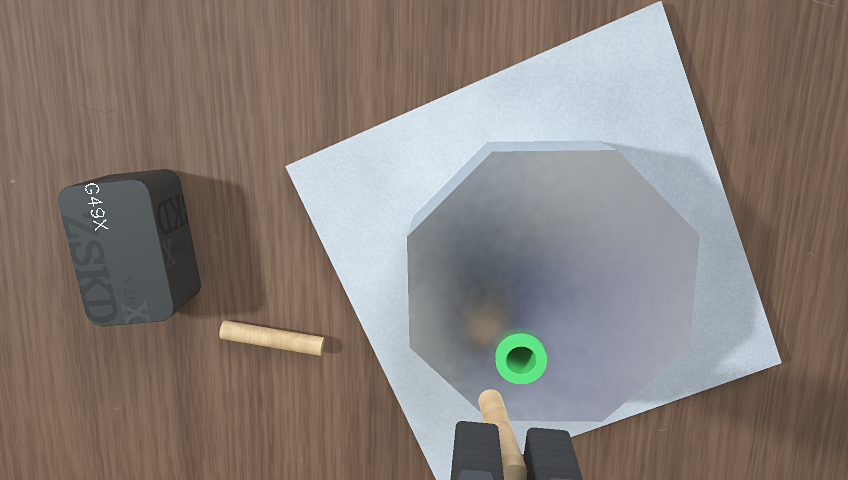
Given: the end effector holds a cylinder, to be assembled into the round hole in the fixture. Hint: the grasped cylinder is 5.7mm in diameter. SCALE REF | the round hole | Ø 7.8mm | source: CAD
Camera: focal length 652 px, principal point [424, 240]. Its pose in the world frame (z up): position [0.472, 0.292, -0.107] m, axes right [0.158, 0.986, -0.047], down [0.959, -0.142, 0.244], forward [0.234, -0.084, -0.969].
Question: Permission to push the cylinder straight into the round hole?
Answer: No. Tilt the cylinder's back end 6 degrees to the left, pivoting on its leading end. Shift the cylinder 9.3 mm to the right and 2.6 mm nearer to the camera. Then guide it straight in.
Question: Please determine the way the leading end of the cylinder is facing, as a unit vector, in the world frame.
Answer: [-0.02, -0.10, -0.99]
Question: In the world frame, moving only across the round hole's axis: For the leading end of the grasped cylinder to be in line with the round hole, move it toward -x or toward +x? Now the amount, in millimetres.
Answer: -x, 2.8 mm
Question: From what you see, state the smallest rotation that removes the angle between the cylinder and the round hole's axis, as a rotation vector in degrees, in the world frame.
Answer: [6, -1, 0]
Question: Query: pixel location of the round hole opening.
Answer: [521, 360]
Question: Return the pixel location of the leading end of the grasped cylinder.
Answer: [490, 400]
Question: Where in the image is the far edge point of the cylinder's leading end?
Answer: [491, 410]
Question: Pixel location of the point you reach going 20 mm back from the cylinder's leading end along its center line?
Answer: [504, 445]
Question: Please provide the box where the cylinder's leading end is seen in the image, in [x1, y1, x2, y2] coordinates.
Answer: [478, 389, 501, 410]
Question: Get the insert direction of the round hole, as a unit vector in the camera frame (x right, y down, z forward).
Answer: [0.05, -0.24, 0.97]
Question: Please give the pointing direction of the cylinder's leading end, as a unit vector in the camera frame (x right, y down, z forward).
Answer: [-0.05, -0.25, 0.97]
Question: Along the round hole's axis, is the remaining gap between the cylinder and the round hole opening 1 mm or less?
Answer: No
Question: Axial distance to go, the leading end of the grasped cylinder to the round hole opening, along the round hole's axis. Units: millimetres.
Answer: 13.5 mm
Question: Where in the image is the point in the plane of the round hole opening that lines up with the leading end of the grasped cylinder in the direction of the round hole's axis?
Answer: [487, 375]
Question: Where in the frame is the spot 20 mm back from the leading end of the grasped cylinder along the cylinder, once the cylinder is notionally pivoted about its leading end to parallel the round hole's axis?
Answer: [495, 445]
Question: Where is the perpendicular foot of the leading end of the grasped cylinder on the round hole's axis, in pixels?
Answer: [526, 384]
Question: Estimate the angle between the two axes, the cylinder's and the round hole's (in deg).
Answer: 6 degrees
